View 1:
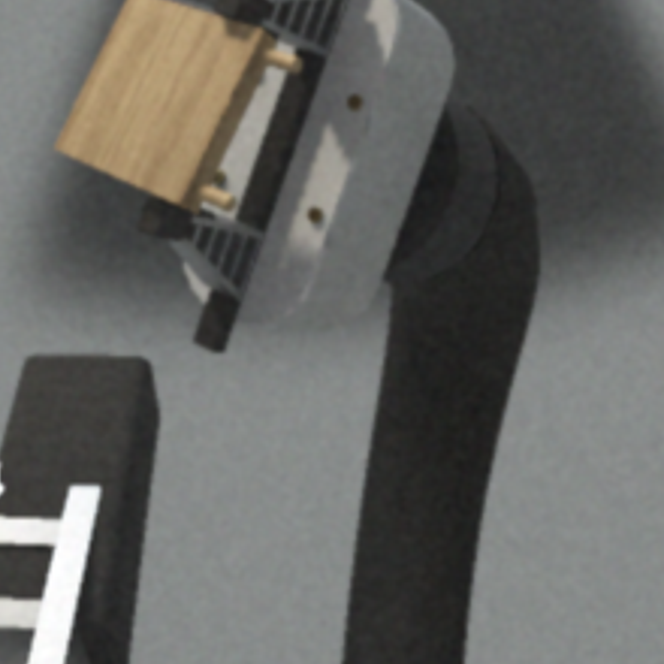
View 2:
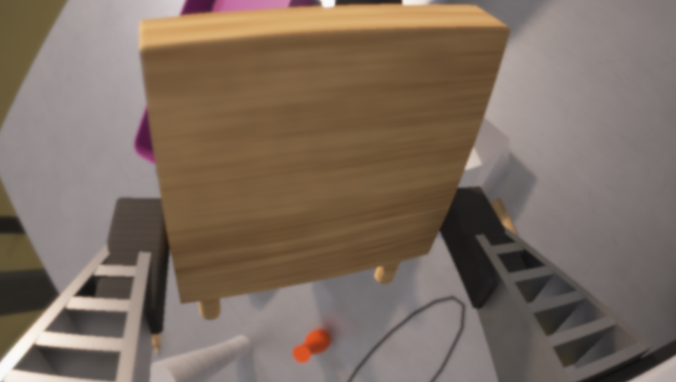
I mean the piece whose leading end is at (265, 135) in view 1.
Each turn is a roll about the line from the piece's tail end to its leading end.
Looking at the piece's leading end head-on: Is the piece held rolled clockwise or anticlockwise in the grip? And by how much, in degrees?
9° clockwise
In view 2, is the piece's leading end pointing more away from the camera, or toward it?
away
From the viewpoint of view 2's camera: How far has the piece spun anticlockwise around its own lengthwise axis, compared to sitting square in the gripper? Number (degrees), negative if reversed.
9
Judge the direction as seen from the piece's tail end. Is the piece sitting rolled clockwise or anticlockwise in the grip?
anticlockwise
